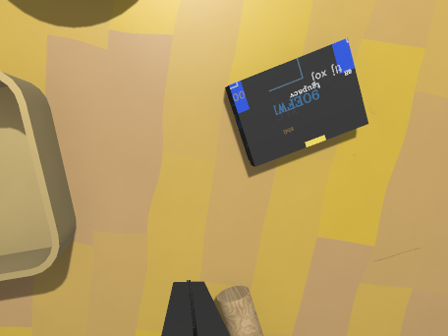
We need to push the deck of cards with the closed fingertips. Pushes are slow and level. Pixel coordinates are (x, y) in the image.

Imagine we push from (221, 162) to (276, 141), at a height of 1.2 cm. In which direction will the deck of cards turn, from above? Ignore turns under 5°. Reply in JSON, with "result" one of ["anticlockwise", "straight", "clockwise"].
{"result": "anticlockwise"}
